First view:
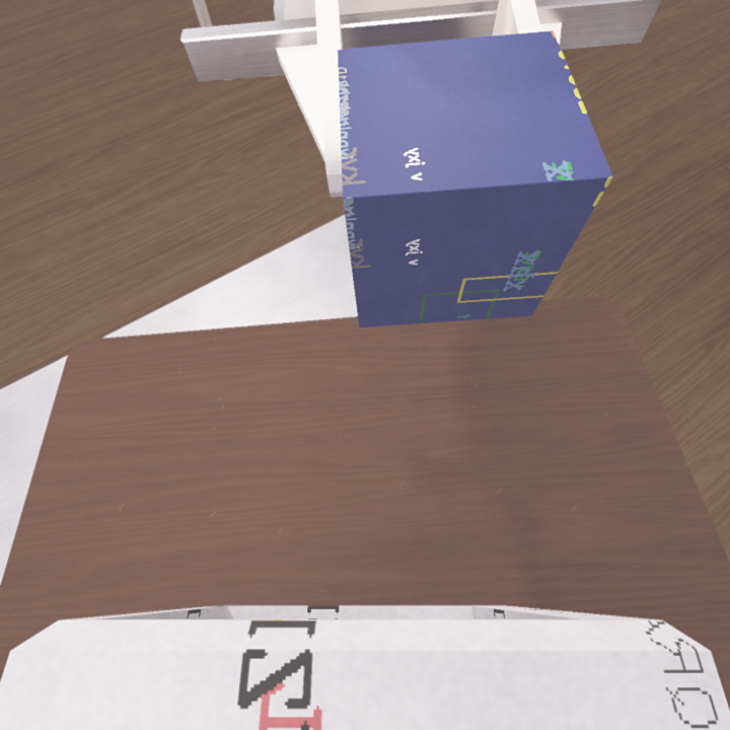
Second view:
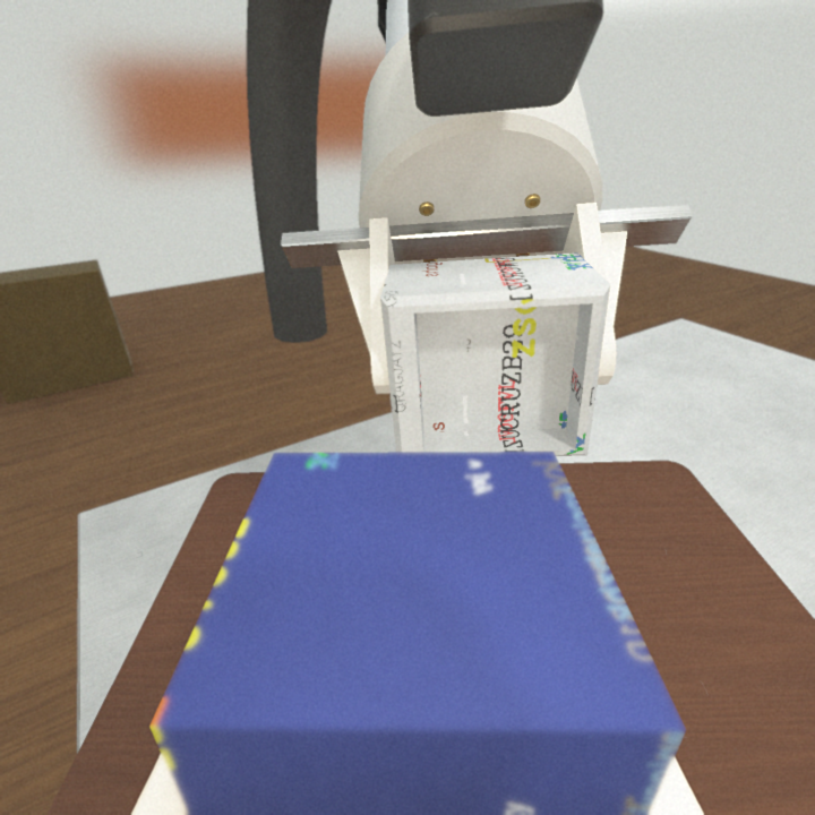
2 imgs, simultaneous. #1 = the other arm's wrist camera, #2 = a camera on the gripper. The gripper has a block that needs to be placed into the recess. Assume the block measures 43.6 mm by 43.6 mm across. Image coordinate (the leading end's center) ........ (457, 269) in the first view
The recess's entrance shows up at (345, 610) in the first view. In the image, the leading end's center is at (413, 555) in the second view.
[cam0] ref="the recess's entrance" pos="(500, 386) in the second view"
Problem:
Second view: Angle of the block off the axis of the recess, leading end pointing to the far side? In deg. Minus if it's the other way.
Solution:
3
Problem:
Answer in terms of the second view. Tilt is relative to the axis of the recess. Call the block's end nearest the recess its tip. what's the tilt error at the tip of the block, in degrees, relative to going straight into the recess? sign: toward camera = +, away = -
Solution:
-3°
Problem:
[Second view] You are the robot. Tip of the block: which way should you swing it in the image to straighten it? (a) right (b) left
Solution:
a
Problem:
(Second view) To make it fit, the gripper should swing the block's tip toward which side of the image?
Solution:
Right
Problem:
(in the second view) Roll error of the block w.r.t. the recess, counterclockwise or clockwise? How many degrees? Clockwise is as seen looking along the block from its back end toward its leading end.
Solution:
clockwise, 3°
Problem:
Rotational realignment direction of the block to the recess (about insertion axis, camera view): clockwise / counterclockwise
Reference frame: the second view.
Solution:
counterclockwise
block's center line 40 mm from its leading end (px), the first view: (434, 137)
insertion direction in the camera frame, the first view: [0.00, 0.88, -0.48]
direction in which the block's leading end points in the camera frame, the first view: [0.04, 0.90, -0.43]
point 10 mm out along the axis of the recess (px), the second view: (504, 404)
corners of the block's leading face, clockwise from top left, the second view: (274, 452), (553, 451), (525, 638), (304, 637)
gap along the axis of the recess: 61.0 mm
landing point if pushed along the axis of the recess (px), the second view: (421, 389)
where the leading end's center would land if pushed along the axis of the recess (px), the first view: (503, 610)
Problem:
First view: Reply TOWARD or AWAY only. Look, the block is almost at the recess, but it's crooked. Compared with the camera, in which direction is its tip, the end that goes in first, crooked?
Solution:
AWAY
